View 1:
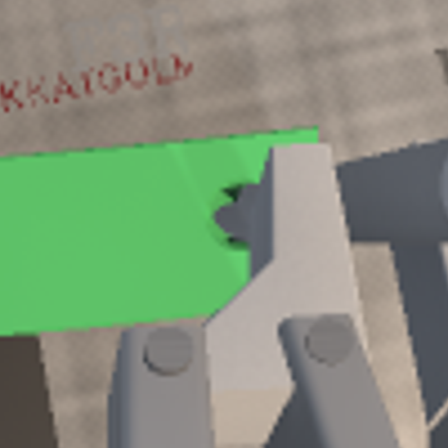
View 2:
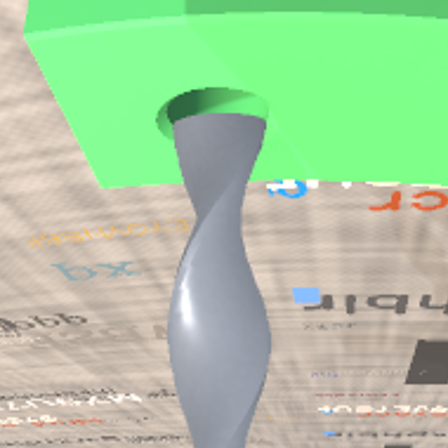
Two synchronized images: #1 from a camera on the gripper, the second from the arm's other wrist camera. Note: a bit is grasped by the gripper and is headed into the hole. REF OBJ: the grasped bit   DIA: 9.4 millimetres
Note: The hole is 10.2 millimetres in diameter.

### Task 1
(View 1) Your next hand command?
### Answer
It's lined up and straight, so slide it straight in.
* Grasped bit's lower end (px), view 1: (239, 213)
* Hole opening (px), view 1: (240, 214)
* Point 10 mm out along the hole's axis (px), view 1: (253, 213)
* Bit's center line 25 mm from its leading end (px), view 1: (273, 210)
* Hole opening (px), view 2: (217, 121)
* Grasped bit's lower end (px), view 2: (219, 124)
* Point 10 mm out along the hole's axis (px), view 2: (217, 206)
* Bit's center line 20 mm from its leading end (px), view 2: (219, 304)
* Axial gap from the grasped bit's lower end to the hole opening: 0 mm
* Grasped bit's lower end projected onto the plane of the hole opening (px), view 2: (219, 122)
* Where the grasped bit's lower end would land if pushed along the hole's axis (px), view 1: (239, 213)
